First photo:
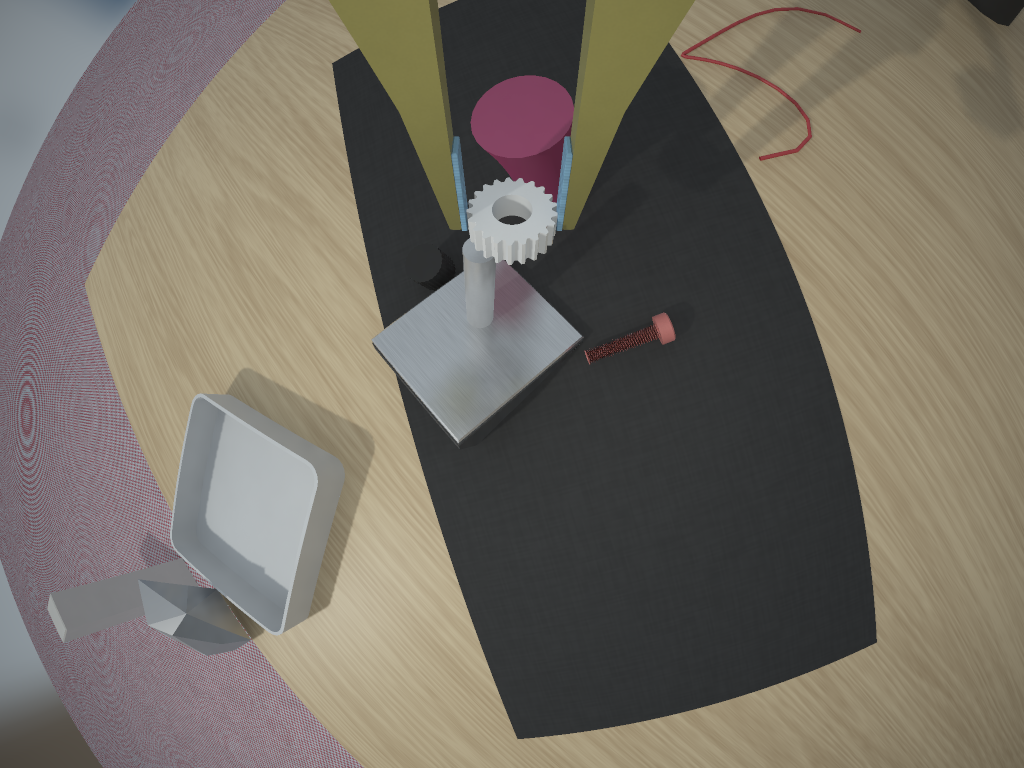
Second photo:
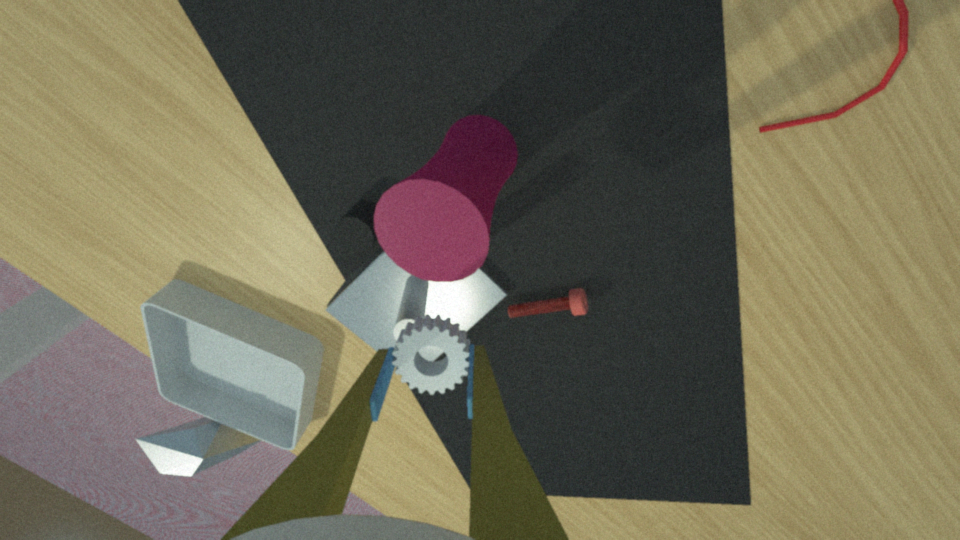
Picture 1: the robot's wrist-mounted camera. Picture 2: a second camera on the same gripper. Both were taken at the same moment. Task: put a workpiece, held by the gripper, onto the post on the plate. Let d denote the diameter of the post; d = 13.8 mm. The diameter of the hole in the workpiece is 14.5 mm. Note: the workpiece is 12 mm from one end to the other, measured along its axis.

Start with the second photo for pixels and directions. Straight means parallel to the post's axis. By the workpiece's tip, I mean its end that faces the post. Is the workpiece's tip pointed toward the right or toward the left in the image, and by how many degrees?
Toward the right, 3°

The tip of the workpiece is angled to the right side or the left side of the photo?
It is angled to the right side.

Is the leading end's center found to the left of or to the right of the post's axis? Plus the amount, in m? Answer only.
Right, 0.0122 m

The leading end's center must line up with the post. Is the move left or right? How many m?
Left, 0.0122 m
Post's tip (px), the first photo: (479, 249)
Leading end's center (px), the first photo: (512, 229)
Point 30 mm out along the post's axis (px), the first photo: (479, 200)
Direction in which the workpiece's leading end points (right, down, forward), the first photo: [0.00, 0.33, 0.94]
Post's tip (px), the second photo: (408, 332)
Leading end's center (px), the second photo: (433, 347)
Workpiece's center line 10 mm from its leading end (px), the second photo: (431, 358)
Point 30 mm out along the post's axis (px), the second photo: (401, 367)
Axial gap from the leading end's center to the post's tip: 0.0141 m
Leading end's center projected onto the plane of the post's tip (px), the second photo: (434, 332)
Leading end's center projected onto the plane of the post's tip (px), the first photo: (510, 250)
